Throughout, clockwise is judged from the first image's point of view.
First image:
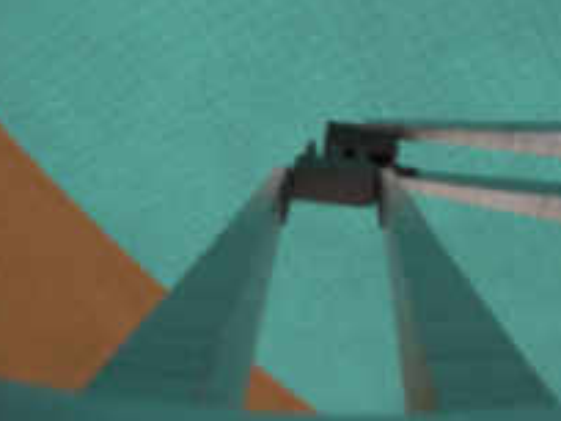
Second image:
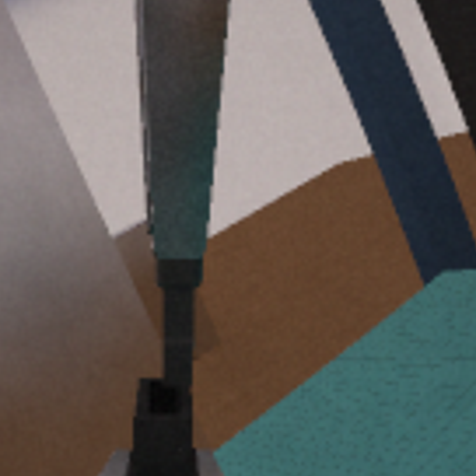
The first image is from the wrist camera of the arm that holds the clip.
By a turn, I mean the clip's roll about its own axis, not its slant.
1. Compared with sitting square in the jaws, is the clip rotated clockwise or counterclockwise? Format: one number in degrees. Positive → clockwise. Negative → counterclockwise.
5.1

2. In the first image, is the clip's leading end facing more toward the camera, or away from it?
Away
